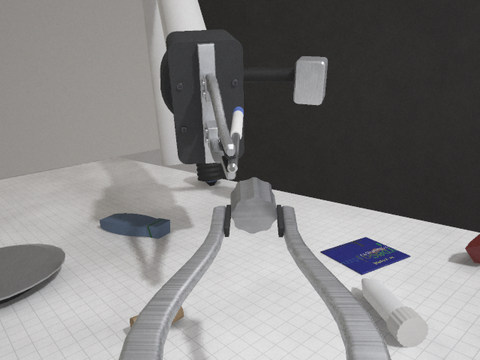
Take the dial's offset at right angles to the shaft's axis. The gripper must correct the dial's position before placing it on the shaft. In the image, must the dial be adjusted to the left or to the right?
To the left
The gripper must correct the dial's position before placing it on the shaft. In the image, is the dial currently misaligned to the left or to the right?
To the right
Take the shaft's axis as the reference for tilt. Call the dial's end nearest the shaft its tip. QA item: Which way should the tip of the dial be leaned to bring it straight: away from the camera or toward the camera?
The tip should be leaned 5° away from the camera.
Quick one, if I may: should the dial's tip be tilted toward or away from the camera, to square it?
Away
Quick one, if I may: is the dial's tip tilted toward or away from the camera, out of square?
Toward
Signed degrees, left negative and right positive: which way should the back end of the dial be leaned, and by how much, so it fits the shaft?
-3°
